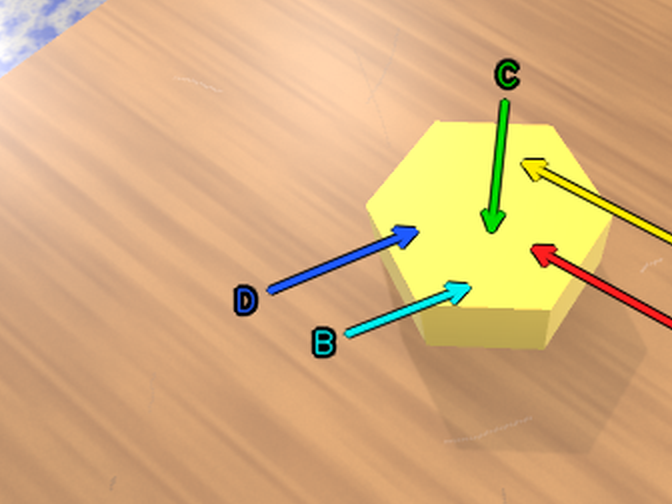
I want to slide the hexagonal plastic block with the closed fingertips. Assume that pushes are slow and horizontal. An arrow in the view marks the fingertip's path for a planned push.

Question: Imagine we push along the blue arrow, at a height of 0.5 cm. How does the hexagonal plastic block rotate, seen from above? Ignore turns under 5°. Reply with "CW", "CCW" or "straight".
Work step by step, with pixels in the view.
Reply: The push goes from (270, 290) to (413, 231).
In the view, it goes mostly right.
The center of mass is at (489, 235). Projected to the push's height, it's at (489, 249).
The push's line passes above the center of mass.
Pushing right, above the center of mass, turns it clockwise.
Answer: CW
